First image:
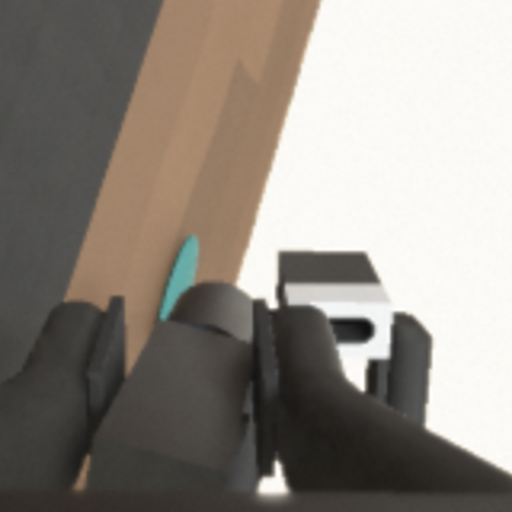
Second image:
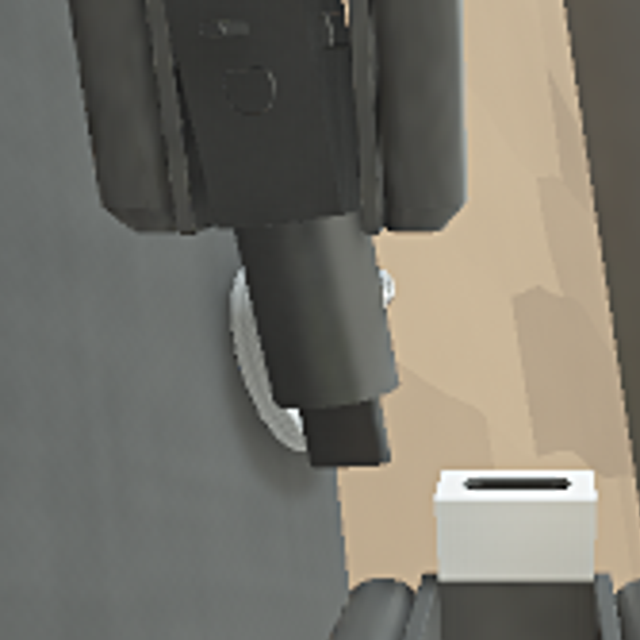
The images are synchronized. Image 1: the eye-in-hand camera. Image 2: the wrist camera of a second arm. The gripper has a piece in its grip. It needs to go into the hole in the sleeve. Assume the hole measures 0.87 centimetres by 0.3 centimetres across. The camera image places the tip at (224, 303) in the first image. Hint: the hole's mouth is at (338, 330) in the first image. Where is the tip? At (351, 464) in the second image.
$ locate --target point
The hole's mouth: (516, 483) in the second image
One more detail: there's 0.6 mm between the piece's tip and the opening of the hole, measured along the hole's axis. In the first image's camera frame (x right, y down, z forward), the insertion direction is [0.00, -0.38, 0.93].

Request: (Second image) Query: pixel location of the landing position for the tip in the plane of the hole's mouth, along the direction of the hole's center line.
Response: (351, 470)

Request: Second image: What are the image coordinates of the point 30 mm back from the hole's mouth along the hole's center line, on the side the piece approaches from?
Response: (511, 94)

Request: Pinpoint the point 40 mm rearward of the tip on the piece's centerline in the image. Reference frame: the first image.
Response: (168, 450)

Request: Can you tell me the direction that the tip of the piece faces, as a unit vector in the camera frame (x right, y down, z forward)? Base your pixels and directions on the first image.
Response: [0.12, -0.37, 0.92]

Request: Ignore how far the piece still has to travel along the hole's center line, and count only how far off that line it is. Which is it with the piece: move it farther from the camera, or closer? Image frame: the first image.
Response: Move it farther from the camera, 6.6 mm.

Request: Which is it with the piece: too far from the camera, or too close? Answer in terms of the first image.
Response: Too close to the camera, 6.6 mm.

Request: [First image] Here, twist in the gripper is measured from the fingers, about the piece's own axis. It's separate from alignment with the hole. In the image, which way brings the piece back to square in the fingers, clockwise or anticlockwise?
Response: anticlockwise

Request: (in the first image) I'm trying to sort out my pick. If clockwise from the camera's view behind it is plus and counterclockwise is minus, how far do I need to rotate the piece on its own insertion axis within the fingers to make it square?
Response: -13°

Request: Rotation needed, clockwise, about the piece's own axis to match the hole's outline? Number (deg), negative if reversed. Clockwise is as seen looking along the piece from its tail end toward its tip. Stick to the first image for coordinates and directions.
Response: -12

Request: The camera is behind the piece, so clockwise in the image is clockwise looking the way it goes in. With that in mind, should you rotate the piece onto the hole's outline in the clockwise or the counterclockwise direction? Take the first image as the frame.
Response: Rotate it in the counterclockwise direction.

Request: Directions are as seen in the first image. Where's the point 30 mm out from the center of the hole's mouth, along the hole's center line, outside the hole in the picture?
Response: (374, 439)

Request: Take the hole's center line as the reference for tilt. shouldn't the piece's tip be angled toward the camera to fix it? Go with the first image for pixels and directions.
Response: yes

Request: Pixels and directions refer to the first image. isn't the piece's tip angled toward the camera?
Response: no

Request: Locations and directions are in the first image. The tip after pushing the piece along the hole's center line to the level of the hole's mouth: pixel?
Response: (224, 301)

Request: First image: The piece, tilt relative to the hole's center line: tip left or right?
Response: right

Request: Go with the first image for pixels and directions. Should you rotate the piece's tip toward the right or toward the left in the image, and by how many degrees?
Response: Toward the left, 7°

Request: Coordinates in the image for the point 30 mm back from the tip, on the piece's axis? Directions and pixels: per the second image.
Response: (274, 89)

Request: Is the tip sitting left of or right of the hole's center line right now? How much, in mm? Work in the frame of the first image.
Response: left, 13.6 mm

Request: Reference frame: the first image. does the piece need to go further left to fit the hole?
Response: no

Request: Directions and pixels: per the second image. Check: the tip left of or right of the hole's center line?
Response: left
